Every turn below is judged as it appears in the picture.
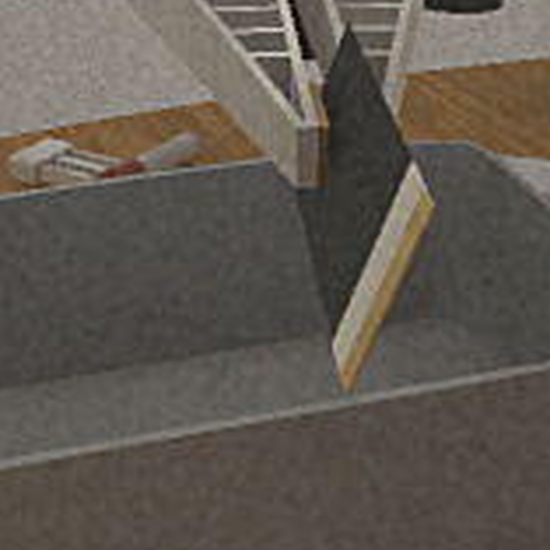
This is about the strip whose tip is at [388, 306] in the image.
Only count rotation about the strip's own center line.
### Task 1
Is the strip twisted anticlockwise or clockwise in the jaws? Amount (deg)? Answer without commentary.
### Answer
18.4 degrees clockwise
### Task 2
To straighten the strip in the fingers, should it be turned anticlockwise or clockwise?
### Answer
Anticlockwise
